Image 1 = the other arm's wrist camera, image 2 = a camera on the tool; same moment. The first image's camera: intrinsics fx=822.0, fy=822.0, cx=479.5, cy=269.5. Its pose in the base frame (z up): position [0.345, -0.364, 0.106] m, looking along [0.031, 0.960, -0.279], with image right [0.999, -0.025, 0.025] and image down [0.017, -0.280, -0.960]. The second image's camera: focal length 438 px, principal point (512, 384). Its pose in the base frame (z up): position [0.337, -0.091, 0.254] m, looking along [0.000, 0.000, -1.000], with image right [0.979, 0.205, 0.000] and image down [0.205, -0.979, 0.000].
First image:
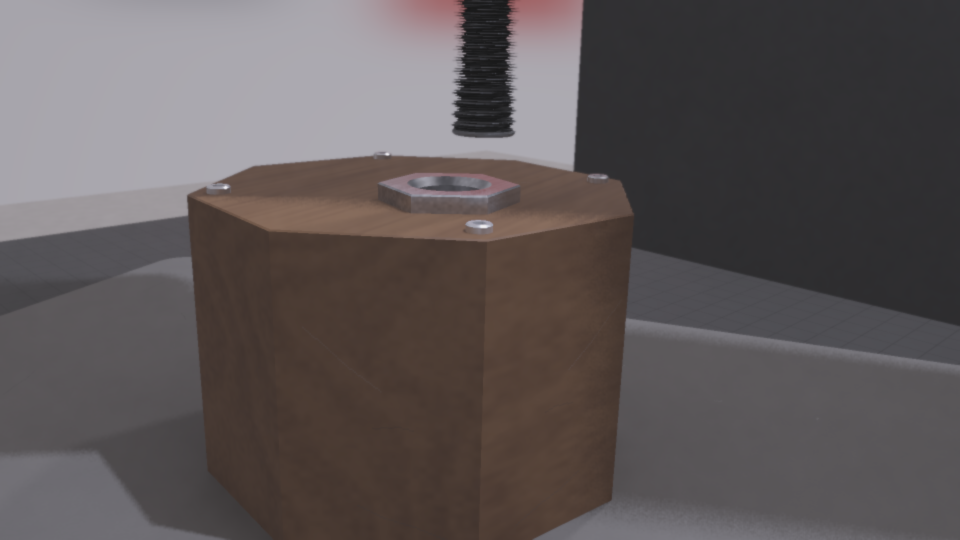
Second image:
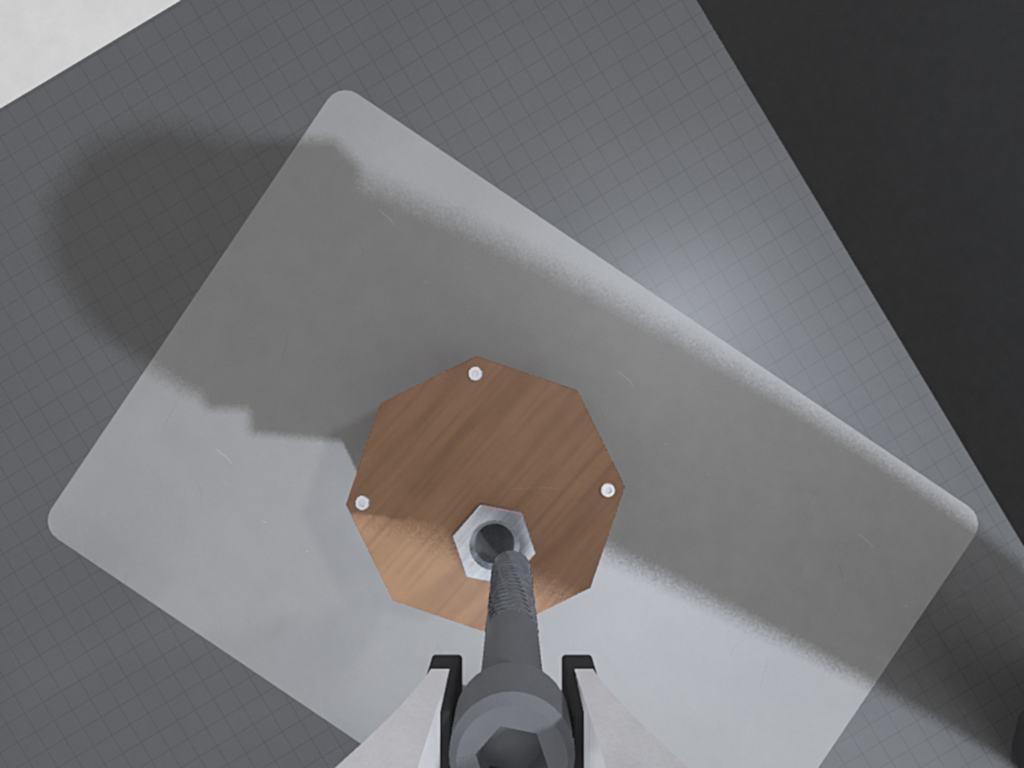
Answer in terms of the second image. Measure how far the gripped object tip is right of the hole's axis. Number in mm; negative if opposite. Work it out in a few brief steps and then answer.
Tip at (511, 569), hole at (494, 545)
Gap along the axis ≈ 12.8 mm
Pushed straight in, it lands at (511, 556)
Its miss has a component of 17.8 px right
Scale that way ≈ 2.37 px/mm
Offset = 17.8 / 2.37 = 7.5 mm
=> 7.5
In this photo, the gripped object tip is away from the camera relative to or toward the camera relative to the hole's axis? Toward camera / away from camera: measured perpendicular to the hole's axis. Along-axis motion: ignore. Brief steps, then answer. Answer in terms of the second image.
The second image: tip at (511, 569), hole at (494, 545)
The first image: tip at (483, 134), hole at (449, 183)
Let g be the gap along the axis, d the offset away from the second image's camera, and s the offset to the right in the second image
s ≈ 7.5 mm
In the second image it looks 8.2 mm out along the axis: 0.35 g + 0.94 d - 0.05 s = 8.2
In the first image it looks 12.0 mm out along the axis: 0.98 g - 0.18 d + 0.03 s = 12.0
Solving: g = 12.8 mm, d = 4.4 mm
=> away
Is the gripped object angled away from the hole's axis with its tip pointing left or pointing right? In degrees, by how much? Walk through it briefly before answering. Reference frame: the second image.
Tip at (511, 569)
50 mm back along its center line: (511, 645)
If it were straight, that would be at (511, 645)
The difference has a component of 0.4 px right
At about 3.59 px/mm, that's 0.4 / 3.59 = 0.1 mm
Its tail end leans asin(0.1 / 50) = 0° that way
=> 0°
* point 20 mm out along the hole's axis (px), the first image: (450, 102)
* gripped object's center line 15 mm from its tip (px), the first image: (485, 71)
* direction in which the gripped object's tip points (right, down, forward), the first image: [-0.03, 0.96, 0.28]
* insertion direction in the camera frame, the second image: [0.00, 0.00, 1.00]
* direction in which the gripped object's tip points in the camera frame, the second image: [0.00, 0.00, 1.00]
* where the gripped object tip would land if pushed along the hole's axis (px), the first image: (481, 186)
